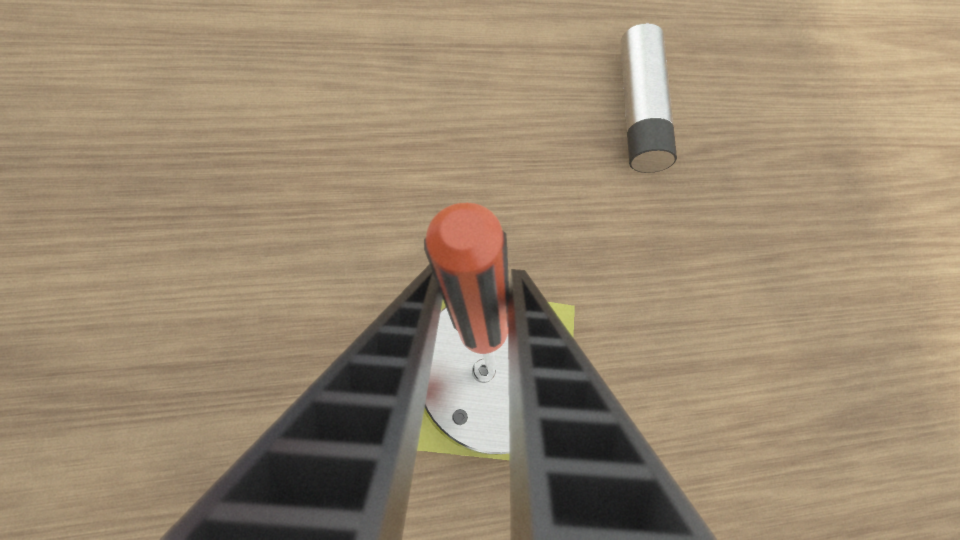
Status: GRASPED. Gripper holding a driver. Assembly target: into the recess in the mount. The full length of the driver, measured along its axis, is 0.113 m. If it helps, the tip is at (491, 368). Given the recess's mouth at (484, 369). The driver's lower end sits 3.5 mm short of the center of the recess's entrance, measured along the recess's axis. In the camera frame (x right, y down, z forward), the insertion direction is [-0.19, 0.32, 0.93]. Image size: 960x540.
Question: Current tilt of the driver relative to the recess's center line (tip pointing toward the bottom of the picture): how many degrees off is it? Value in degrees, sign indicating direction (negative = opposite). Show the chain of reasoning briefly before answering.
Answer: Tip at (491, 368)
50 mm back along its center line: (483, 329)
If it were straight, that would be at (527, 337)
The difference has a component of 7.7 px toward the top of the picture
At about 3.51 px/mm, that's 7.7 / 3.51 = 2.2 mm
Its tail end leans asin(2.2 / 50) = 3° that way, so its tip points toward the bottom of the picture
Final answer: 3
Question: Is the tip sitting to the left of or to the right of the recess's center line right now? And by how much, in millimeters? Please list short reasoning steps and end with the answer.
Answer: Tip at (491, 368), recess at (484, 369)
Gap along the axis ≈ 3.5 mm
Pushed straight in, it lands at (489, 369)
Its miss has a component of 4.7 px to the right
Scale that way ≈ 2.68 px/mm
Offset = 4.7 / 2.68 = 1.8 mm
Final answer: right, 1.8 mm
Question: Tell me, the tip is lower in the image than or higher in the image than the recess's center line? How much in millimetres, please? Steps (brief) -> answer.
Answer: Tip at (491, 368), recess at (484, 369)
Gap along the axis ≈ 3.5 mm
Pushed straight in, it lands at (489, 369)
Its miss has a component of 0.3 px toward the top of the picture
Scale that way ≈ 2.73 px/mm
Offset = 0.3 / 2.73 = 0.1 mm
Final answer: higher, 0.1 mm
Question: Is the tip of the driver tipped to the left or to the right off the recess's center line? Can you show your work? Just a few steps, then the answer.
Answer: Tip at (491, 368)
50 mm back along its center line: (483, 329)
If it were straight, that would be at (527, 337)
The difference has a component of 42.5 px to the left
At about 3.5 px/mm, that's 42.5 / 3.5 = 12.1 mm
Its tail end leans asin(12.1 / 50) = 14° that way, so its tip points to the right
Final answer: right
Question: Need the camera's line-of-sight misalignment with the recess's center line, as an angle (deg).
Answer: 15°
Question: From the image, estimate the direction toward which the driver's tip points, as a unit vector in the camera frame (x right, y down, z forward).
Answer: [0.06, 0.37, 0.93]
